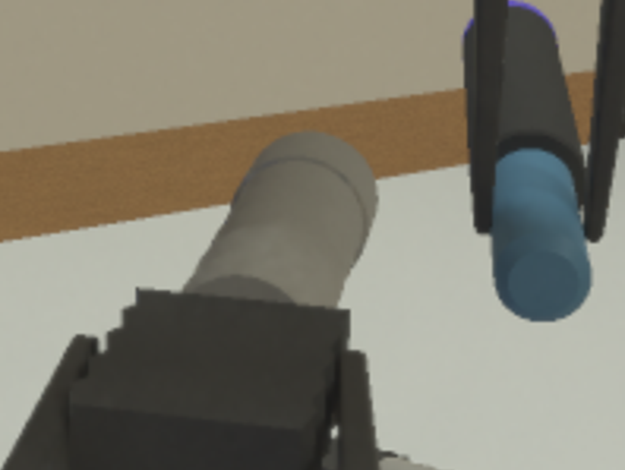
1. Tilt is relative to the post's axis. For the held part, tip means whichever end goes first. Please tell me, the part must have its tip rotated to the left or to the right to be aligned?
To the left.
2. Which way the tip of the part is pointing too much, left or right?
It points too much to the right.
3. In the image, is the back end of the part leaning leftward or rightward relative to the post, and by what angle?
Leftward, 4.5°
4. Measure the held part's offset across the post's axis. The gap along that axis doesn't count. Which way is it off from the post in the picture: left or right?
Left
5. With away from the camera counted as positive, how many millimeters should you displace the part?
13.1 mm
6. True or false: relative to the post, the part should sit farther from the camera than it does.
True
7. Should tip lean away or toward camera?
toward
